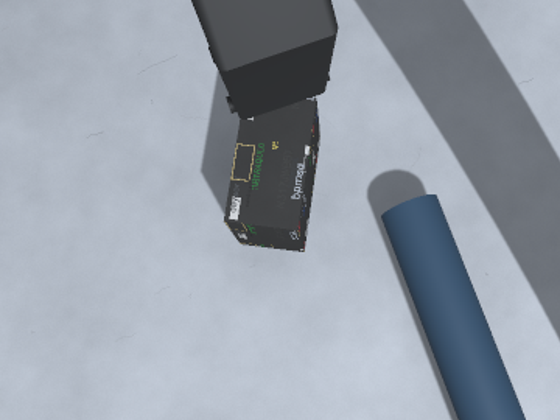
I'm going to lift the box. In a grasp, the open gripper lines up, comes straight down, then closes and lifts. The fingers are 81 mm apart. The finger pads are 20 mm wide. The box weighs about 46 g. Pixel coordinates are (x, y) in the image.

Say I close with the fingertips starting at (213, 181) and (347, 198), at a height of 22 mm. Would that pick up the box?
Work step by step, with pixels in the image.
Way in: clear.
The fingers overlap it by 39 mm from their tips.
Width at the pads: 39 mm
Once gripped, the pads press on it head-on.
Weight: about 46 g
Center of mass: (276, 175), 6 mm horizontally from the middle of where it's gripped
The pads can hold that.
Answer: Yes
